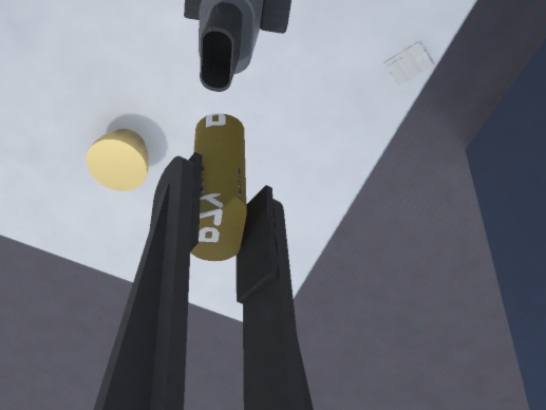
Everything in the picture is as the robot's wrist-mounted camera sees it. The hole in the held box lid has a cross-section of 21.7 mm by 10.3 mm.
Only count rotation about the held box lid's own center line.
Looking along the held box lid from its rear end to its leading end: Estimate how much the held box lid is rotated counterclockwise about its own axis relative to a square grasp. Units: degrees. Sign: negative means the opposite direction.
27
